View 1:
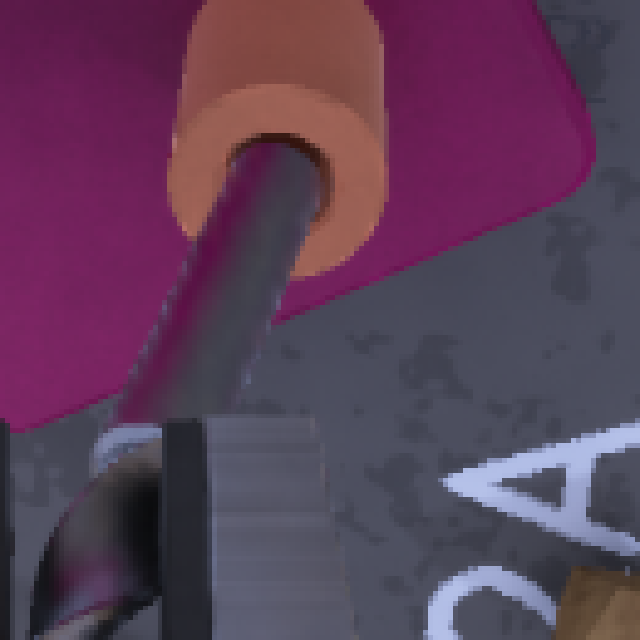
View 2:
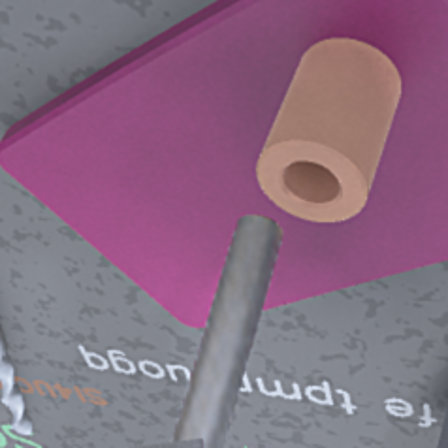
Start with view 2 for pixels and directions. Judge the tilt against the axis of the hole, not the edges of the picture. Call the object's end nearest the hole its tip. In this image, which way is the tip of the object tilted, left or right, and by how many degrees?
Left, 5 degrees
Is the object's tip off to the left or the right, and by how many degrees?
The left, 5°
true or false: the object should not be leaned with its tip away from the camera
false
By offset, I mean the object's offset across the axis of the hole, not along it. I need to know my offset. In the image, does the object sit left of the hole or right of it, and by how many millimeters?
Left of it, 3.6 mm
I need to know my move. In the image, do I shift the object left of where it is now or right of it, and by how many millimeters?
Right of it, 3.6 mm
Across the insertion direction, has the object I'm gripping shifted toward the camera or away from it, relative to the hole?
It has shifted away from the camera.
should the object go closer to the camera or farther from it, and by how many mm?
closer to the camera, 1.6 mm
